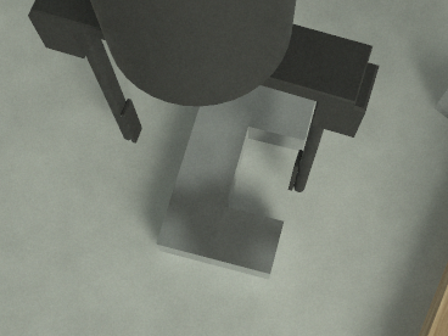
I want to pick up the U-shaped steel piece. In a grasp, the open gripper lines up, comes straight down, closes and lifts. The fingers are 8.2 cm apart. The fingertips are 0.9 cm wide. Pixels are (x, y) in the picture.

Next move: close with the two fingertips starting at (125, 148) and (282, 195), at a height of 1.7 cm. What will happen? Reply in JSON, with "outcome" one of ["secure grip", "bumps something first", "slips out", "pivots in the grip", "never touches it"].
{"outcome": "never touches it"}
